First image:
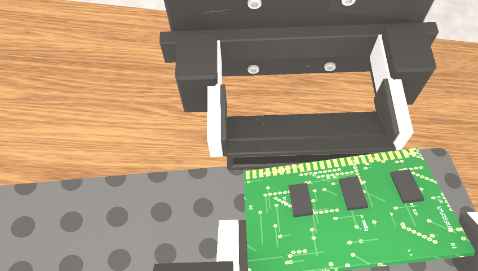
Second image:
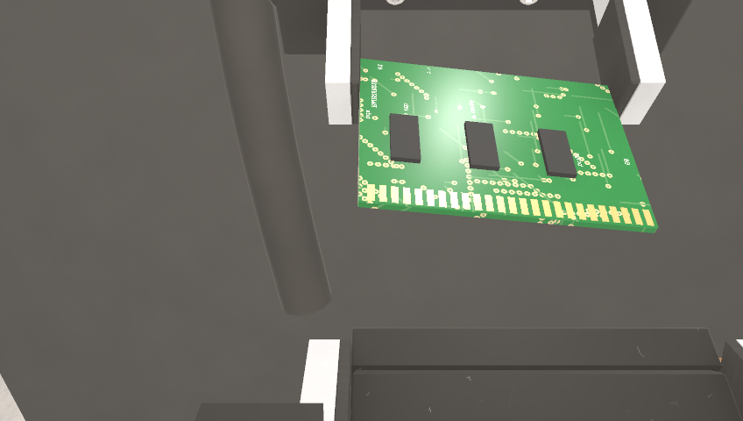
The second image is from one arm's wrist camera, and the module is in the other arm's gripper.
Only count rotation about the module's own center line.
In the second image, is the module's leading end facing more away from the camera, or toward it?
Toward
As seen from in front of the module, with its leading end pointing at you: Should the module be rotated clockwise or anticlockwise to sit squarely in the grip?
Anticlockwise
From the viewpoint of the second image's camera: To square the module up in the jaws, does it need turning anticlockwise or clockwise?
Anticlockwise
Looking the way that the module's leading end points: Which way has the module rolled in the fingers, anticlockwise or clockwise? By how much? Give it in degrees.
8° anticlockwise
